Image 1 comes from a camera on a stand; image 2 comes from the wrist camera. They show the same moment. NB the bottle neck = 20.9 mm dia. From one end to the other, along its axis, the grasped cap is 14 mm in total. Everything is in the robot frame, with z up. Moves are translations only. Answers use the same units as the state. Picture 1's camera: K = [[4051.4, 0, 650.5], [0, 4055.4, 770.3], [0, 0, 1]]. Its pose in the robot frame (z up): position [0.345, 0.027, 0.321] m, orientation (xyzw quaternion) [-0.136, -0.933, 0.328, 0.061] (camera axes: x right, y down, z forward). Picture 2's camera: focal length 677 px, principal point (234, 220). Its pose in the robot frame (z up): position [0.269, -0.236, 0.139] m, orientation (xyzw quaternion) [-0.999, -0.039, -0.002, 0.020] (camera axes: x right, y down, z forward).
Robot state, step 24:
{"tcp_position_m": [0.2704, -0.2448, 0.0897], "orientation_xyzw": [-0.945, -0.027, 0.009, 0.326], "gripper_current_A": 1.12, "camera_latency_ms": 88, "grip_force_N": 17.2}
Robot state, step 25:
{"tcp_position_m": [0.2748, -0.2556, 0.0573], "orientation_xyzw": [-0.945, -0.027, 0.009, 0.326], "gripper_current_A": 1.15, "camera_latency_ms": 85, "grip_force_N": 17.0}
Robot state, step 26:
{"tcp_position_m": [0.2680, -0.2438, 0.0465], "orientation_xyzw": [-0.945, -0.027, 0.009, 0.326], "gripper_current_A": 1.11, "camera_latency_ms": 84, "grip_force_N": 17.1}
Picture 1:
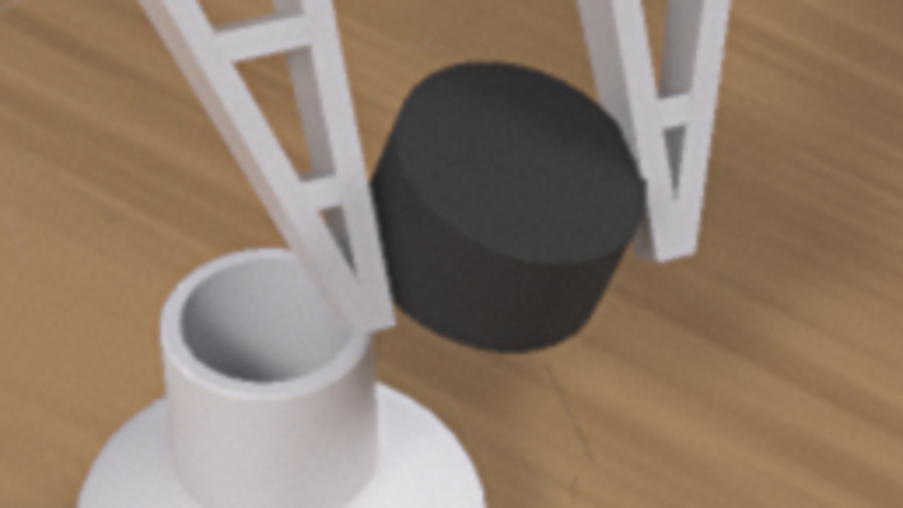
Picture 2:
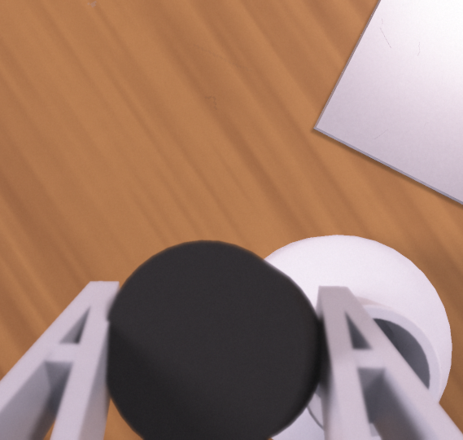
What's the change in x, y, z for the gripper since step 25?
[-0.0068, 0.0118, -0.0108]
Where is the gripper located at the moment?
[0.2680, -0.2438, 0.0465]
